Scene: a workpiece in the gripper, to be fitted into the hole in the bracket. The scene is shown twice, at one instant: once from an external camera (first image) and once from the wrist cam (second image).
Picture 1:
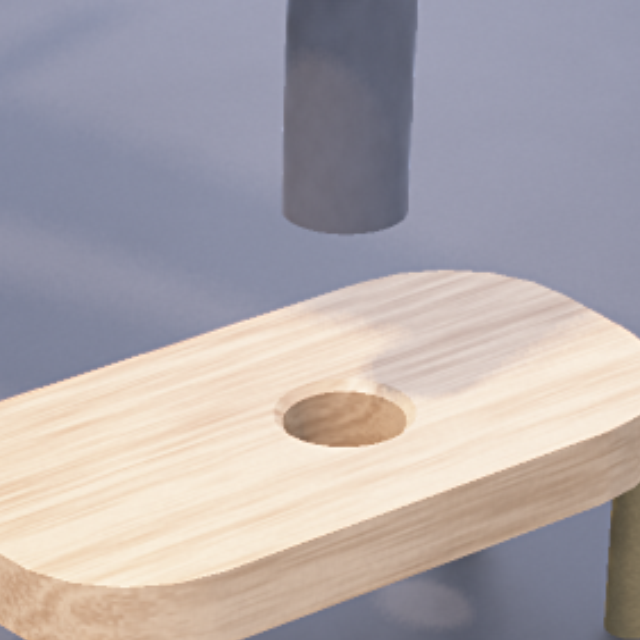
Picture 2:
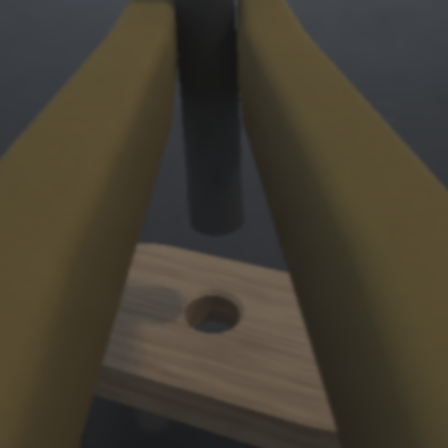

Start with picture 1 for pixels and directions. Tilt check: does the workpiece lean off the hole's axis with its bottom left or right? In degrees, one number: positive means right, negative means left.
-1
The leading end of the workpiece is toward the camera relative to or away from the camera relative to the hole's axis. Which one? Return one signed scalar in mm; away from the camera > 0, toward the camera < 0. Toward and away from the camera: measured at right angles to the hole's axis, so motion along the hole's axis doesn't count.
-1.1
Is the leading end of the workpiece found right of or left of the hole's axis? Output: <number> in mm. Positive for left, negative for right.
0.2
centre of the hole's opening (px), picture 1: (344, 412)
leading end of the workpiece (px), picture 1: (344, 209)
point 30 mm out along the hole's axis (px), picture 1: (347, 121)
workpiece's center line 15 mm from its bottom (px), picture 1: (350, 53)
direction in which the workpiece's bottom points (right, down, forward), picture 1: [0.04, 0.85, 0.52]
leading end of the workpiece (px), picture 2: (216, 219)
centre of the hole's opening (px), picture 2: (212, 310)
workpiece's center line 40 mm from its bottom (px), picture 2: (206, 35)
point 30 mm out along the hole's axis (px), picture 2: (211, 184)
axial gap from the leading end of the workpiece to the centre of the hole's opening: 21.8 mm
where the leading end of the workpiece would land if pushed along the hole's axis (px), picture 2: (217, 308)
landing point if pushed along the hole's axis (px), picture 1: (342, 418)
